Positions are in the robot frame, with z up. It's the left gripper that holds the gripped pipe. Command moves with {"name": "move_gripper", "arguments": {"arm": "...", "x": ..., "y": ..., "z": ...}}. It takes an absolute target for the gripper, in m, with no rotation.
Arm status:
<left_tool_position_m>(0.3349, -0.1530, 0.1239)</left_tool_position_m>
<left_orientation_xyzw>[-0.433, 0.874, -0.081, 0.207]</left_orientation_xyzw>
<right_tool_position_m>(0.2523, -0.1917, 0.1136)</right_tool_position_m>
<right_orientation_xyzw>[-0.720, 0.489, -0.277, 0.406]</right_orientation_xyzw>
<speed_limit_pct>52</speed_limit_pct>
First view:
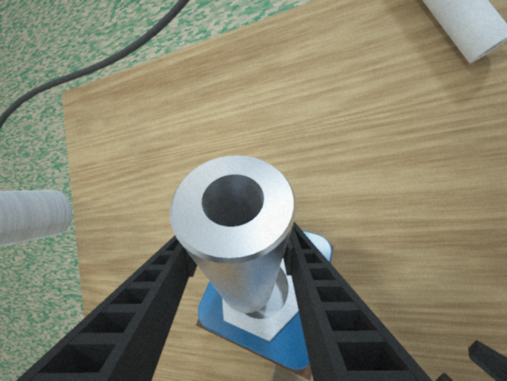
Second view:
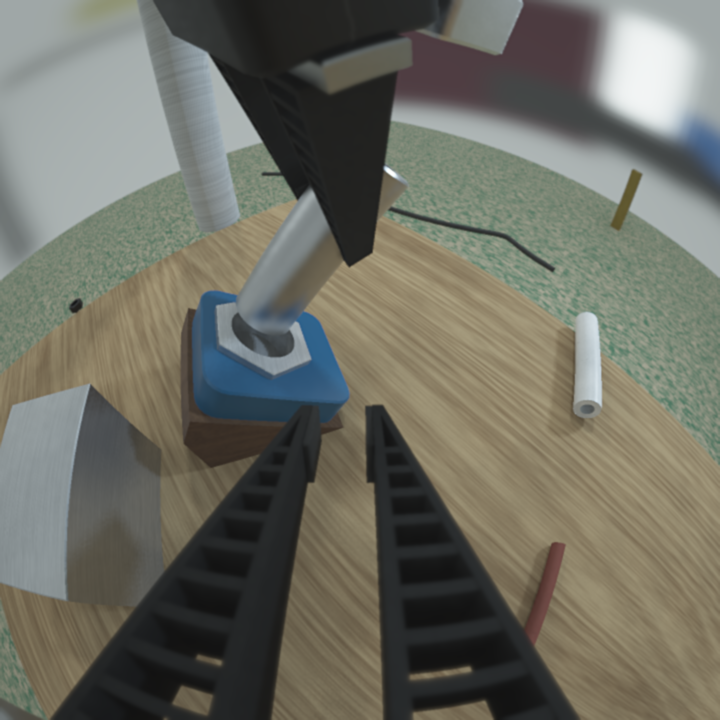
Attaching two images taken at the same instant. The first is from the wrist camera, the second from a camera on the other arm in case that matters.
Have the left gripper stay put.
{"name": "move_gripper", "arguments": {"arm": "left", "x": 0.3349, "y": -0.1530, "z": 0.1239}}
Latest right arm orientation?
[-0.720, 0.489, -0.277, 0.406]
